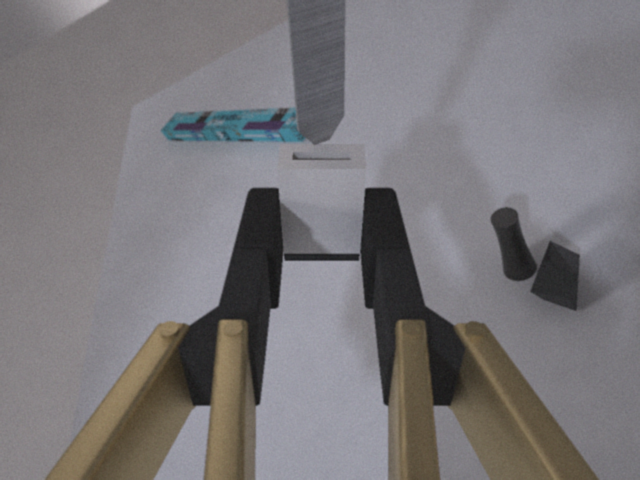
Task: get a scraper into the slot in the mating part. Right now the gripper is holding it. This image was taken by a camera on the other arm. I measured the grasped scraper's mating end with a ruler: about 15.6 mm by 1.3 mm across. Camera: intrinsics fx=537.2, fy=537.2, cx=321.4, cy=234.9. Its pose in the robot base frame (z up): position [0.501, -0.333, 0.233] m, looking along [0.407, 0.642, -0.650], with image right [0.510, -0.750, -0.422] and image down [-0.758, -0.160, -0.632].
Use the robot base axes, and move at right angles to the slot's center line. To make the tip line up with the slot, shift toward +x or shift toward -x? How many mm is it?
-x, 6 mm
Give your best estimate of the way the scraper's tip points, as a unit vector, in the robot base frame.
[-0.12, 0.40, -0.91]
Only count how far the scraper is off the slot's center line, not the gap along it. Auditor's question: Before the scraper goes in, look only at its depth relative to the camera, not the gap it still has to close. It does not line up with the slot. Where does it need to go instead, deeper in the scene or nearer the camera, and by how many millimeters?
Nearer the camera, 7 mm
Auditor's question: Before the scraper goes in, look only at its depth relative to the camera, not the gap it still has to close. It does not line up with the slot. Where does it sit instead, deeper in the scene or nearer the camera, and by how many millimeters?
Deeper in the scene, 7 mm
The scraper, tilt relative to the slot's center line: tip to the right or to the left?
right
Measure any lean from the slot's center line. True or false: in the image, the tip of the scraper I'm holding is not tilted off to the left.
True
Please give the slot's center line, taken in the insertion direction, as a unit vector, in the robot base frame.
[-0.23, 0.35, -0.91]
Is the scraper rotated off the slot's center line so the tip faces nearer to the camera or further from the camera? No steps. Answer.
further
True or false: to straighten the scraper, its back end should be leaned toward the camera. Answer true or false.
false
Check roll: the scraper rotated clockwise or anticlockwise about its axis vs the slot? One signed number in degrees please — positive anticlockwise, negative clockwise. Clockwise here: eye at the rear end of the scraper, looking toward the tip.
26.9
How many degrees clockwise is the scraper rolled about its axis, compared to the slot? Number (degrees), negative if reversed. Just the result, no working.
-26.9
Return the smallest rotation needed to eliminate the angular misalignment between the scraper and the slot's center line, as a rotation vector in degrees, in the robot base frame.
[-2, 6, 3]
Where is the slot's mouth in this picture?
[321, 155]
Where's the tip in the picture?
[321, 141]
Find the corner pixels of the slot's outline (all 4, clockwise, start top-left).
[292, 152], [350, 152], [351, 159], [292, 159]
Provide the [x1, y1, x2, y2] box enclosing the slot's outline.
[292, 152, 351, 159]
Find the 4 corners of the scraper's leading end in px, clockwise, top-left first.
[313, 144], [328, 138], [329, 139], [314, 145]
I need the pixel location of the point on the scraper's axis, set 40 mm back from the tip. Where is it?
[317, 27]
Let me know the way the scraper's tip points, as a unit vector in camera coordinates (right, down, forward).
[0.03, 0.60, 0.80]
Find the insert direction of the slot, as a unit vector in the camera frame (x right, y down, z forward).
[0.00, 0.69, 0.72]
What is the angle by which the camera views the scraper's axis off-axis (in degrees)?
47.1 degrees
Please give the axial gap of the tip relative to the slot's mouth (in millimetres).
0 mm
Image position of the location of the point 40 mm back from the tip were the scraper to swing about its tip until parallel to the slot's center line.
[321, 18]
